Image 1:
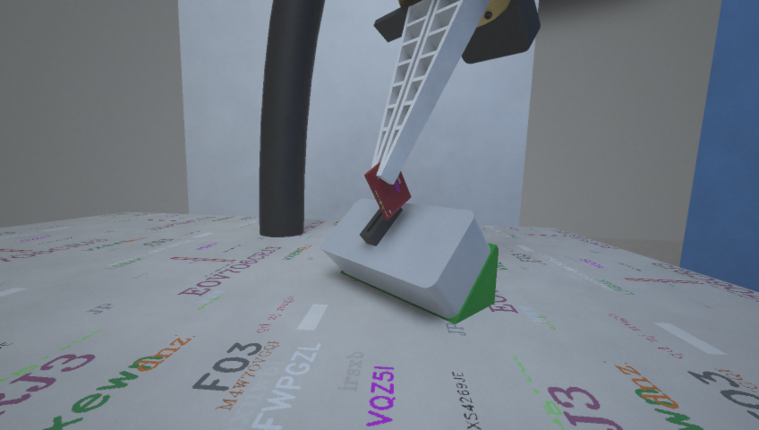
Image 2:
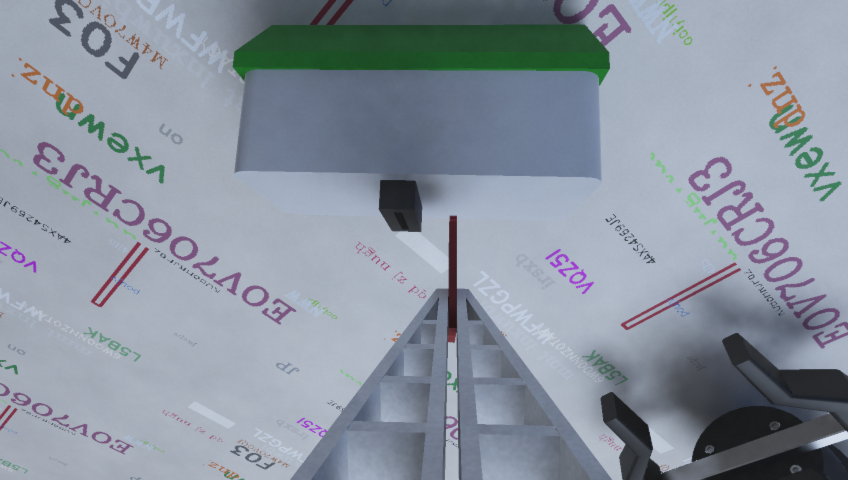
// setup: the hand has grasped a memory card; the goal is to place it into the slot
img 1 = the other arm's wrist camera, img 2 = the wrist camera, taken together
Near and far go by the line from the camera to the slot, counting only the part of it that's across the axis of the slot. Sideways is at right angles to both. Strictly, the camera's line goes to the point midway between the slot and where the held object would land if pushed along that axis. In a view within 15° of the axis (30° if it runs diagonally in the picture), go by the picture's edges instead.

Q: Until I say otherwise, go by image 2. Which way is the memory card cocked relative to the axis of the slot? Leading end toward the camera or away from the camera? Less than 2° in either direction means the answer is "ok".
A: Away

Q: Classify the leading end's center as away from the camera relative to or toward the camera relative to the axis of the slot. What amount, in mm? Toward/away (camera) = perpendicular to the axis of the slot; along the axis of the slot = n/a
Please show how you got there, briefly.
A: Image 2: leading end at (452, 230), slot at (402, 221)
Image 1: leading end at (398, 208), slot at (378, 217)
Let g be the gap along the axis, d the offset away from image 2's camera, and s the offset to the right in image 2
s ≈ 15.9 mm
In image 2 it looks 2.0 mm out along the axis: 0.98 g + 0.22 d - 0.01 s = 2.0
In image 1 it looks 13.5 mm across the axis (right is positive): -0.91 d + 0.41 s = 13.5
Solving: g = 3.9 mm, d = -7.7 mm
Final answer: 7.7 mm toward

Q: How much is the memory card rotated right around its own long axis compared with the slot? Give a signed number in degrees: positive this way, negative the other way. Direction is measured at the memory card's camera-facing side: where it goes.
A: 1

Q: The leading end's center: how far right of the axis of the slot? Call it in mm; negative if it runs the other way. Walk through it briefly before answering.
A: Leading end at (452, 230), slot at (402, 221)
Gap along the axis ≈ 3.9 mm
Pushed straight in, it lands at (452, 218)
Its miss has a component of 50.6 px right
Scale that way ≈ 3.19 px/mm
Offset = 50.6 / 3.19 = 15.9 mm
Final answer: 15.9
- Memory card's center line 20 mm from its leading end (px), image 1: (386, 181)
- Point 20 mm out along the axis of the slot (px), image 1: (362, 195)
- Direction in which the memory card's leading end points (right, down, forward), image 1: [0.38, 0.78, 0.50]
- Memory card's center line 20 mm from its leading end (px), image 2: (452, 294)
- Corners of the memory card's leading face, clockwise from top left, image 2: (449, 215), (456, 215), (455, 244), (448, 243)
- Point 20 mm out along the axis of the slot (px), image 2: (399, 283)
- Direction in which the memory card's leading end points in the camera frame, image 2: [0.02, -0.94, 0.35]
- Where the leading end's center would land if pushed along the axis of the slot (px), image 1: (401, 212)

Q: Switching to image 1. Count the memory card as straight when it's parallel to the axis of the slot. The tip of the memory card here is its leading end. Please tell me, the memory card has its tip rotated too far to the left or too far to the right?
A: Too far to the left.
